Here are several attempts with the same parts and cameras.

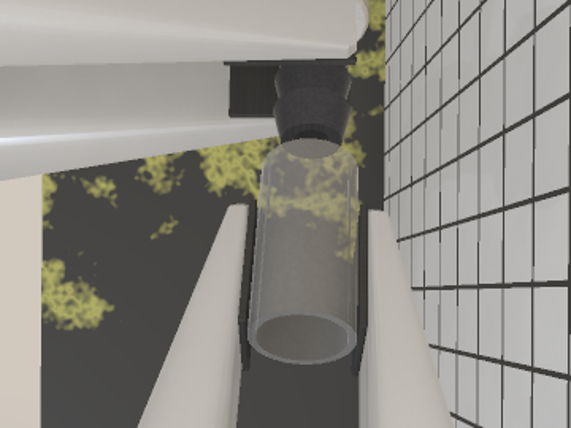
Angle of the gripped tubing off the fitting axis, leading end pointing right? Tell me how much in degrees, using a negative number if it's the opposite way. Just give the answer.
1
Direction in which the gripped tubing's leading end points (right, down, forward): [0.06, -0.84, 0.53]
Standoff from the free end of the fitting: 4.7 mm

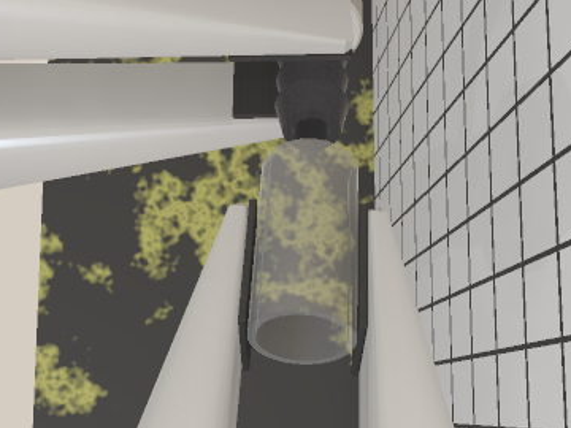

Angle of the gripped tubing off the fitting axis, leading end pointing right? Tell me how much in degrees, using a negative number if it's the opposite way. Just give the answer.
2
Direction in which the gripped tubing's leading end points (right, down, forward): [0.06, -0.84, 0.53]
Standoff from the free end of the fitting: 11.5 mm
